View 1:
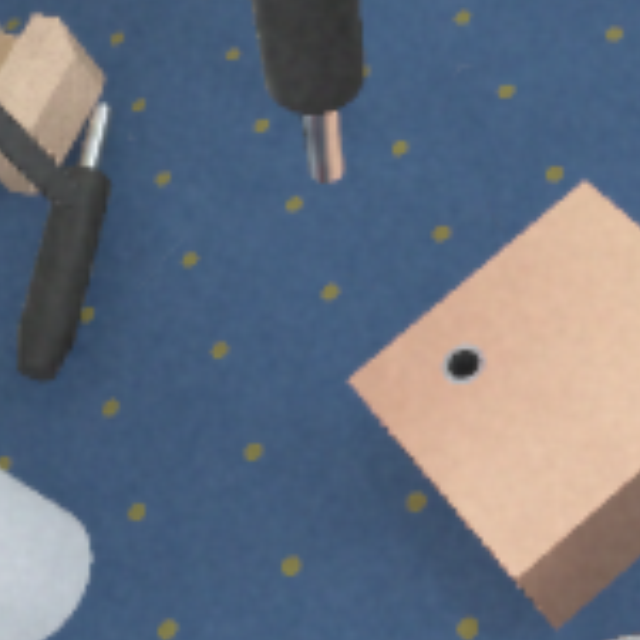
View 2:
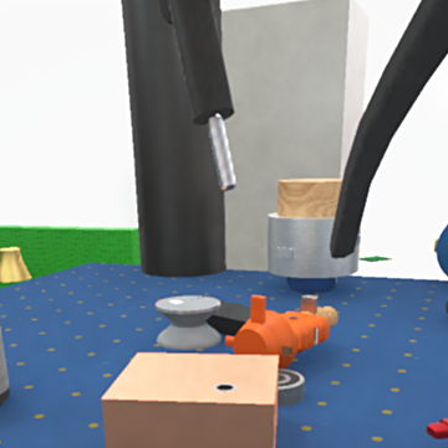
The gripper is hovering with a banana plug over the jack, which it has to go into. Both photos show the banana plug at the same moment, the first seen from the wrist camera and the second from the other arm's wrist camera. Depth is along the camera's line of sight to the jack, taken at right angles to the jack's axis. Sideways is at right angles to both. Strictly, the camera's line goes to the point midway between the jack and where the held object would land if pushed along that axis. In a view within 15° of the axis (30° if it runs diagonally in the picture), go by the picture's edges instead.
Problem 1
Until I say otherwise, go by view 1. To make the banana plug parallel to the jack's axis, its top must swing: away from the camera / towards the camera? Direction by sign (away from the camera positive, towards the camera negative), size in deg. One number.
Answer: 11

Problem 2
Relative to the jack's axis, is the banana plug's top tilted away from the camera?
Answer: no

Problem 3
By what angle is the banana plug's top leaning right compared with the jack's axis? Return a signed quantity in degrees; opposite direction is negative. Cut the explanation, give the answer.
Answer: 15

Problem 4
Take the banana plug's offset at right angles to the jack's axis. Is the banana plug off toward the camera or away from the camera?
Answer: toward the camera
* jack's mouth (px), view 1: [463, 364]
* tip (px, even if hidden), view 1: [326, 171]
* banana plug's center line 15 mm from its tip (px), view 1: [316, 91]
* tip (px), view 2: [229, 189]
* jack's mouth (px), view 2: [224, 387]
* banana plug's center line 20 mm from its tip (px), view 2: [212, 108]
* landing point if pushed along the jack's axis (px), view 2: [230, 385]
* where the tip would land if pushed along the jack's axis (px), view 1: [464, 379]

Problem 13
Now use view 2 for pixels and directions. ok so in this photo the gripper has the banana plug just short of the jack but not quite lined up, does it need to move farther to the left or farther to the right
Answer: farther to the left

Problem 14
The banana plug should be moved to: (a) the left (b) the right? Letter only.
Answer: a
